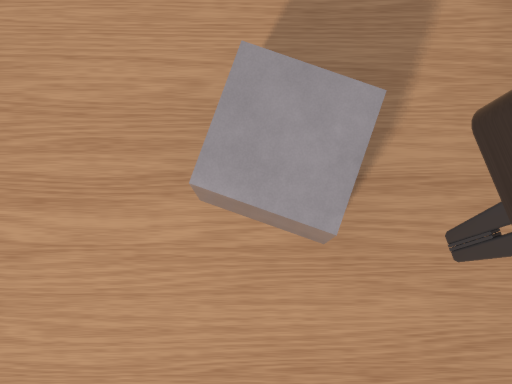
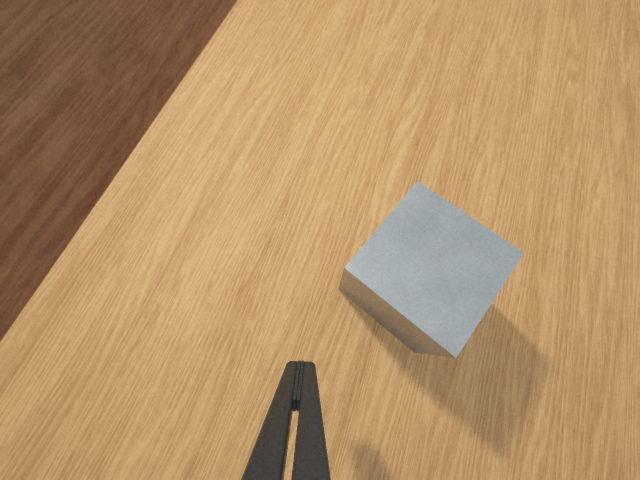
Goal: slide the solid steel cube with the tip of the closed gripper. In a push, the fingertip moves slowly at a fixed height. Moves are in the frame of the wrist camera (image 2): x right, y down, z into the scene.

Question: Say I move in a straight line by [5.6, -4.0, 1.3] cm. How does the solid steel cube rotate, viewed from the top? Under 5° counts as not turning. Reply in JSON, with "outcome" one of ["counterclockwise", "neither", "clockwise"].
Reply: {"outcome": "neither"}
